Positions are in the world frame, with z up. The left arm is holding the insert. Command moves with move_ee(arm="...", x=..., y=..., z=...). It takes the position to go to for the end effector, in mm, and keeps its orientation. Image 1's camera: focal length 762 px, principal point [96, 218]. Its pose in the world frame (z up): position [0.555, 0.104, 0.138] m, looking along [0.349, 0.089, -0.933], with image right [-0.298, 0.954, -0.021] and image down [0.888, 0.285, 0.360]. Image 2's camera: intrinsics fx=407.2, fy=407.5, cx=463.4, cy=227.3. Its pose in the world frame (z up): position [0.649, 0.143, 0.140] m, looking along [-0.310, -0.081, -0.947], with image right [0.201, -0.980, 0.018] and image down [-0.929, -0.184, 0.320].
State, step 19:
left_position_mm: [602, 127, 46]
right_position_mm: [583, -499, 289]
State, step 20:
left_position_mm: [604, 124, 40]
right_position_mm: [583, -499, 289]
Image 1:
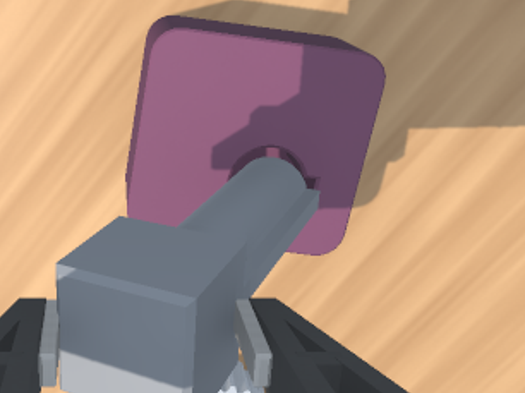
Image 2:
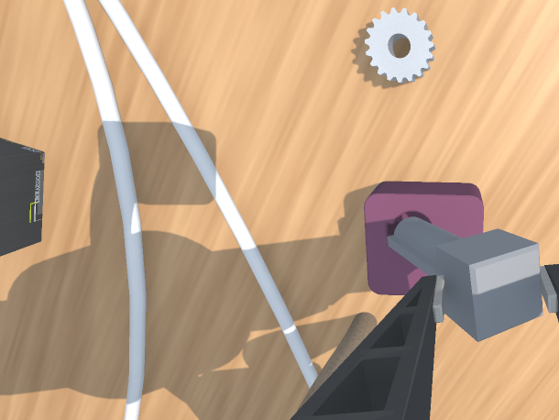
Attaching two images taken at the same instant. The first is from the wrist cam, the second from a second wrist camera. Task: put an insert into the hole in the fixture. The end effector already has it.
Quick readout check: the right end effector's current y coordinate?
-499
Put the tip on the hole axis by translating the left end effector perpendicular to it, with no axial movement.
move_ee(arm="left", x=604, y=124, z=40)
